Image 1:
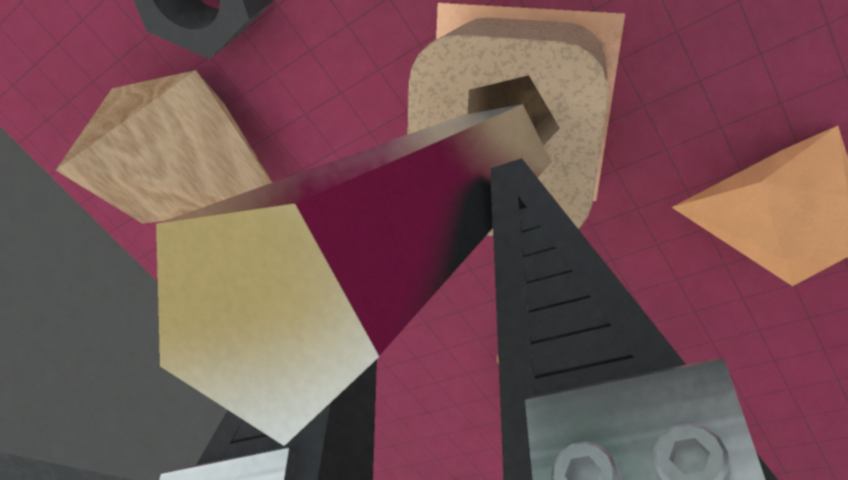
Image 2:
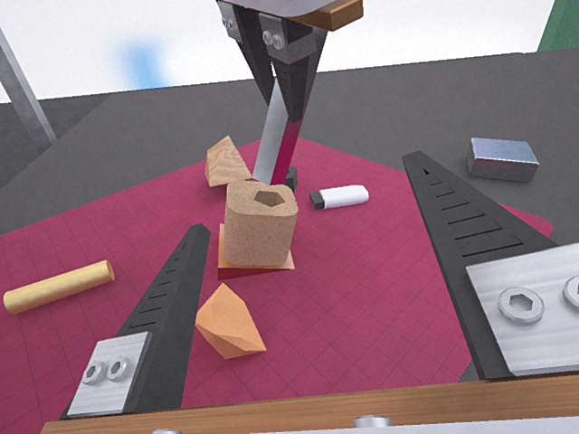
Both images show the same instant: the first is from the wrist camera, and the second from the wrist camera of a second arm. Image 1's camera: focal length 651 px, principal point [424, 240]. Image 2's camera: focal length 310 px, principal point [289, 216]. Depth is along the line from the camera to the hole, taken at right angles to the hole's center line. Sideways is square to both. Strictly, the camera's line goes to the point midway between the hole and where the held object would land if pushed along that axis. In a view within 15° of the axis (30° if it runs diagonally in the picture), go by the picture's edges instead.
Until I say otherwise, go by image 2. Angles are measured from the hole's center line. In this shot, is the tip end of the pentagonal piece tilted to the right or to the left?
It's tilted to the left.
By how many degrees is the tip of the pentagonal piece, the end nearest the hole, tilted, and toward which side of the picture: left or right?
6° to the left
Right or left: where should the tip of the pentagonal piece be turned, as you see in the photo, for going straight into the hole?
right
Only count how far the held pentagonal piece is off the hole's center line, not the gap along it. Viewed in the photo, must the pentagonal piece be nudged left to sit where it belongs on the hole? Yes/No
No
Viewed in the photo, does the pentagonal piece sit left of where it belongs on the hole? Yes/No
Yes
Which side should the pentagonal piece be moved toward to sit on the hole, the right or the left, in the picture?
right
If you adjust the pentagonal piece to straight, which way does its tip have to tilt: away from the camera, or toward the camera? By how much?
Away from the camera, 7 degrees
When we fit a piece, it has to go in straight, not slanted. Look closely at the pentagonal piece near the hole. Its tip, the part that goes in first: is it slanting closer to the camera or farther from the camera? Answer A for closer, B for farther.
A
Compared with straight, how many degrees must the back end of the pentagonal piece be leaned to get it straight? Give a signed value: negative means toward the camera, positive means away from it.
-7°
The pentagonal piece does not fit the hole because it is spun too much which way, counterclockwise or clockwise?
clockwise
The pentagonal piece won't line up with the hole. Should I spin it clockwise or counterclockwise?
Spin it 2° counterclockwise.
